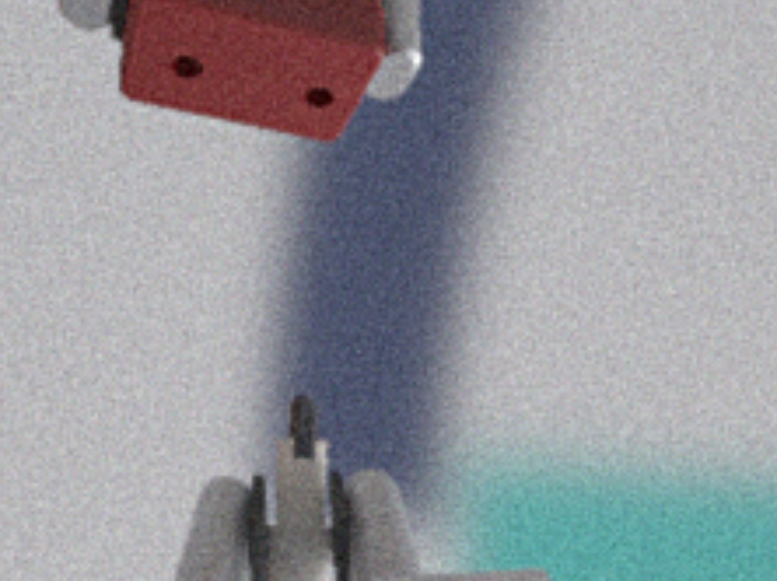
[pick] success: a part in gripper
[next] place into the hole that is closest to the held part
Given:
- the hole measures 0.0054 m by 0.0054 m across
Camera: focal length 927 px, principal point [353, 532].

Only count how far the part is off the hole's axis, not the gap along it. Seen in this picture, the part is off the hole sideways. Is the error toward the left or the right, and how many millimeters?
Toward the left, 3.5 mm
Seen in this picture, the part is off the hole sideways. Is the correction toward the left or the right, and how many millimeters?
Toward the right, 3.5 mm
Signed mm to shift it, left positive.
-3.5 mm
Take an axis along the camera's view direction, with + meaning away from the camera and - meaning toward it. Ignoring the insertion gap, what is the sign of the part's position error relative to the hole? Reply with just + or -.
-
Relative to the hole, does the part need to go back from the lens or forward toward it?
Back from the lens, 4.5 mm.
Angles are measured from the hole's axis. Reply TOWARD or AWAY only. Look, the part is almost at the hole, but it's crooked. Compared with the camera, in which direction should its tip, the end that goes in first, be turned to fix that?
AWAY
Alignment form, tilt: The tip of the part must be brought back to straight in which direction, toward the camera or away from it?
The tip must be brought back 5° away from the camera.
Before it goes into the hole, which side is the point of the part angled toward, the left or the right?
It's angled toward the right.
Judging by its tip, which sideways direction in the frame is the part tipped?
Right
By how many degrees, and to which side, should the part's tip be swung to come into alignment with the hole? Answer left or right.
2 degrees, left
